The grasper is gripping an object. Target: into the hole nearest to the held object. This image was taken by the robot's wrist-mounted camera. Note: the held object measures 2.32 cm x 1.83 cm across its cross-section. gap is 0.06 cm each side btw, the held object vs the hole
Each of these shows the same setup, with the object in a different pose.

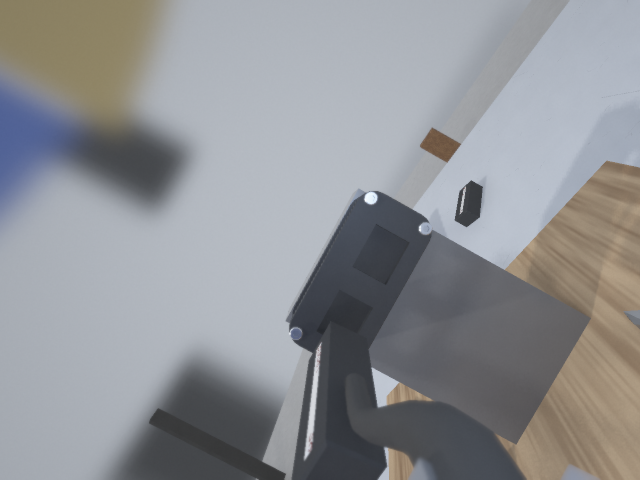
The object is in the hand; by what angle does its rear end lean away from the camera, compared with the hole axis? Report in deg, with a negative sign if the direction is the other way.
11
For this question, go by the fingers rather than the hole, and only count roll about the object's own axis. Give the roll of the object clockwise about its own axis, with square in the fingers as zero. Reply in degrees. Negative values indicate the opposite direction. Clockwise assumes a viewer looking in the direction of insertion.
0
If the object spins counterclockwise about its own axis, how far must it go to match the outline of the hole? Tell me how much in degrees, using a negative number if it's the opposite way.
-3

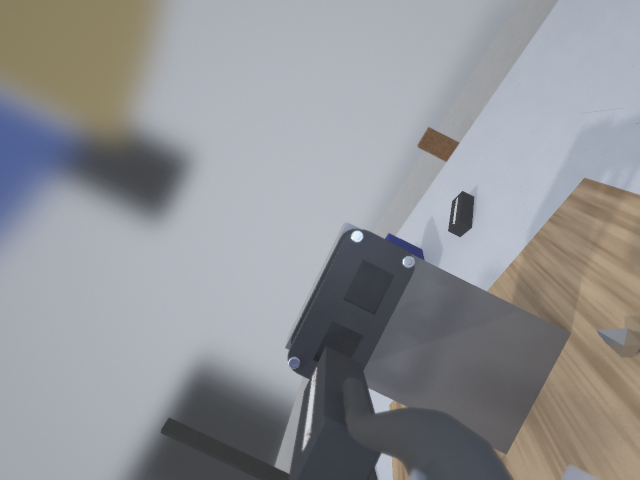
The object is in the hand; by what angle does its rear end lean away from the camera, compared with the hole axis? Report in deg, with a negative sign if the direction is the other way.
-5
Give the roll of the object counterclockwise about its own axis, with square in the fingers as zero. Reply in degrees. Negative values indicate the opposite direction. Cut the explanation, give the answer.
0
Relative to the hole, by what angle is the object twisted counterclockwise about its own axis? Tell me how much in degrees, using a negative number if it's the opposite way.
0

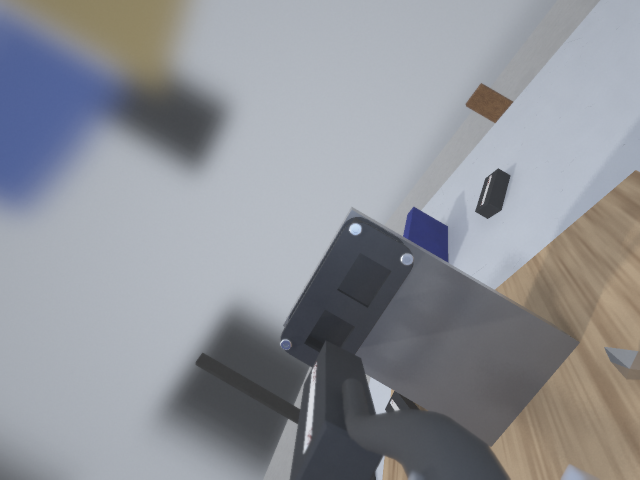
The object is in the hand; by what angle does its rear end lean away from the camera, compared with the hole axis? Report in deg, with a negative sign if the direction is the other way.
-9
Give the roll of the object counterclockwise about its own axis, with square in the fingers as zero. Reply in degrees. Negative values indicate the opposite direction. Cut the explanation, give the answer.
0
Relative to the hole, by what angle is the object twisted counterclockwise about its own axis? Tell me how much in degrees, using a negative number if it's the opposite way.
4

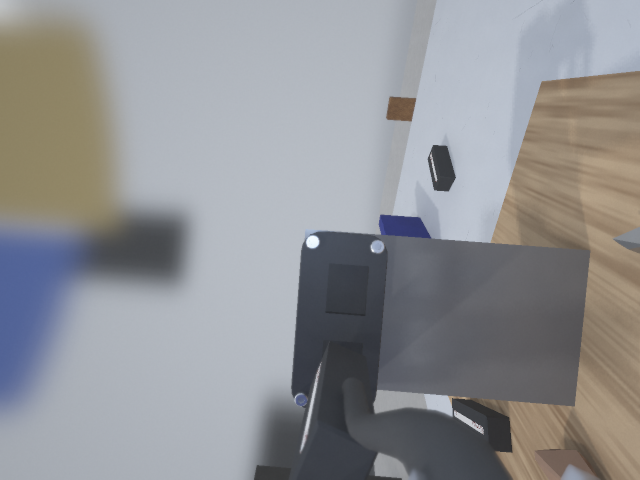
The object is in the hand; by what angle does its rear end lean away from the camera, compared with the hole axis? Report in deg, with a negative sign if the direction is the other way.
-1
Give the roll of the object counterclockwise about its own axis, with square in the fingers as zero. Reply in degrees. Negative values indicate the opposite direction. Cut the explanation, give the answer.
4
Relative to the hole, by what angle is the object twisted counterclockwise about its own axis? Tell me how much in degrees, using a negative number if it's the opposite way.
-18

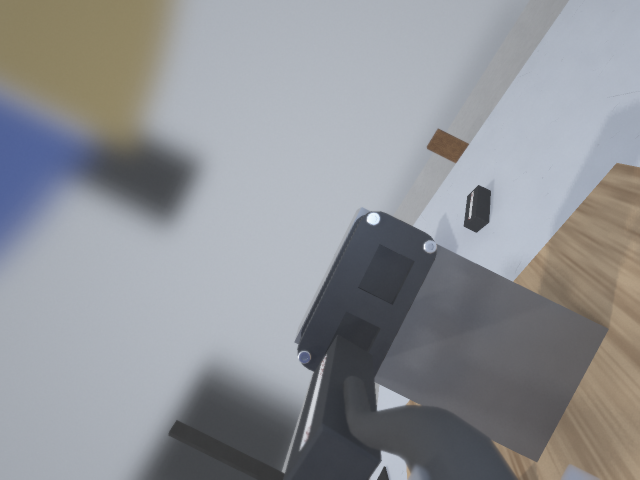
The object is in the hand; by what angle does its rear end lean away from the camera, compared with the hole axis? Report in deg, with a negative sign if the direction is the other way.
2
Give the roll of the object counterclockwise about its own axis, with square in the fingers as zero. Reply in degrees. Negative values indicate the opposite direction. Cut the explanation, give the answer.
-4
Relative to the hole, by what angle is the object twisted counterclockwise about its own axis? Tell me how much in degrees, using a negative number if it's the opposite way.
-4

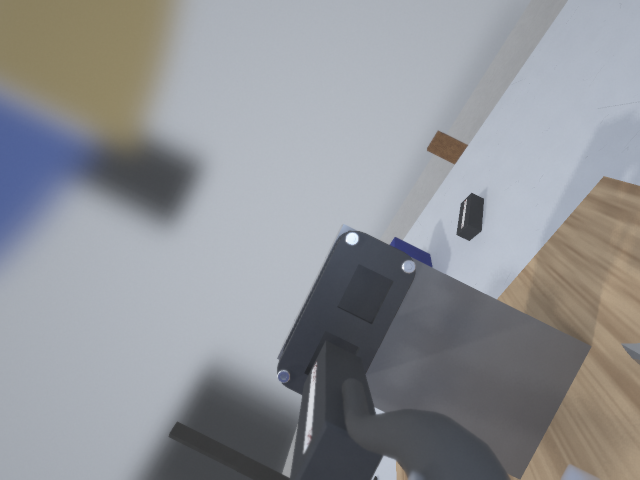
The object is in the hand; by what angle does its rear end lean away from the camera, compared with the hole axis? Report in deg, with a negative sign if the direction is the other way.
0
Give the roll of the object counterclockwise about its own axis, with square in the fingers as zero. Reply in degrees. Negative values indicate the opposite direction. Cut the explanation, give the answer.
0
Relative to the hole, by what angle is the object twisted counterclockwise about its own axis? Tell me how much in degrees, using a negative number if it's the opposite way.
0

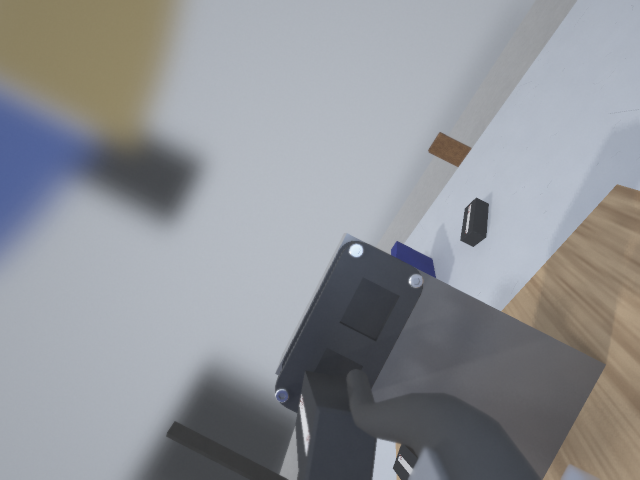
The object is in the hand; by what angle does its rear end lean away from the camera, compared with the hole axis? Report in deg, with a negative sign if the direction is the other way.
-16
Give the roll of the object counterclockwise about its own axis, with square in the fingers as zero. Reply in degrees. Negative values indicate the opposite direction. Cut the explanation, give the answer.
15
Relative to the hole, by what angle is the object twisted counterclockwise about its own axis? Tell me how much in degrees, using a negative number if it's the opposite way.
16

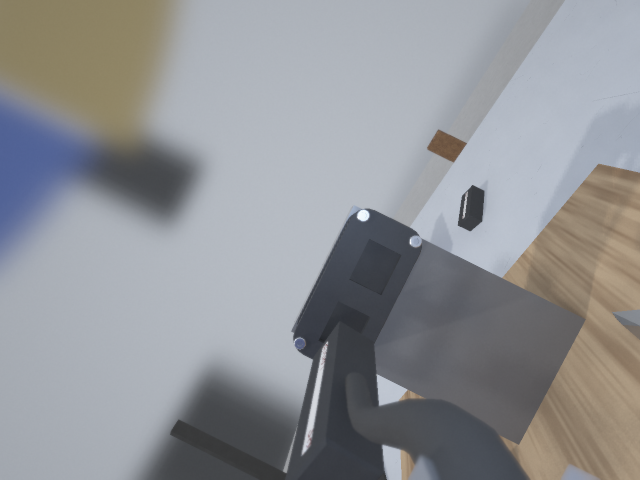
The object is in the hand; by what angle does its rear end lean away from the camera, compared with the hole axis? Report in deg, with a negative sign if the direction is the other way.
12
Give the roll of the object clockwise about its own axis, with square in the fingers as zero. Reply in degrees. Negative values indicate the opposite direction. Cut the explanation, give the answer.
6
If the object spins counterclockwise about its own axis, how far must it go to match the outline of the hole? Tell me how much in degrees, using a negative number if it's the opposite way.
6
